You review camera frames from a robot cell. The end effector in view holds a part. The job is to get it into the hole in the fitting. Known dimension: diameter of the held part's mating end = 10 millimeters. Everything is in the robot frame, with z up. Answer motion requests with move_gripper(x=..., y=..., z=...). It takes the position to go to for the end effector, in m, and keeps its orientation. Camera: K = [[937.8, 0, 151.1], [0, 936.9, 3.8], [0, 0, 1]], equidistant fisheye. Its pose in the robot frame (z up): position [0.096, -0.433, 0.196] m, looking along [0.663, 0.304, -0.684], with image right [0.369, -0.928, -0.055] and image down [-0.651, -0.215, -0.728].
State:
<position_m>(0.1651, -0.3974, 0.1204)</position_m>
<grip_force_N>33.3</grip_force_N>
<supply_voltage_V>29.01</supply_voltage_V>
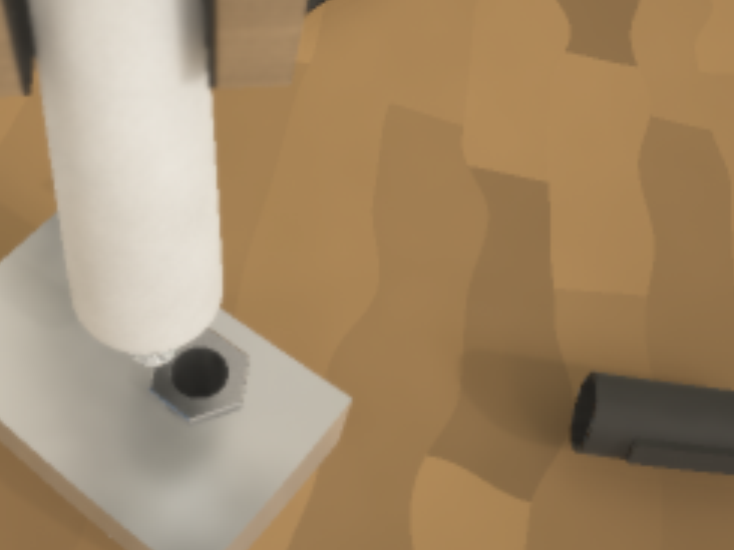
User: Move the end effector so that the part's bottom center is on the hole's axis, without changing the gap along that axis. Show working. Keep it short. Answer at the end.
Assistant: Now at (0.1651, -0.3974, 0.1204)
Move by (0.0014, -0.0085, 0.0000)
x: 0.1651 + 0.0014 = 0.1665
y: -0.3974 - 0.0085 = -0.4059
z: 0.1204 + 0.0000 = 0.1204
So: move_gripper(x=0.1665, y=-0.4059, z=0.1204)
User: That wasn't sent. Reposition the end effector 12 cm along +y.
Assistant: move_gripper(x=0.1651, y=-0.2774, z=0.1204)
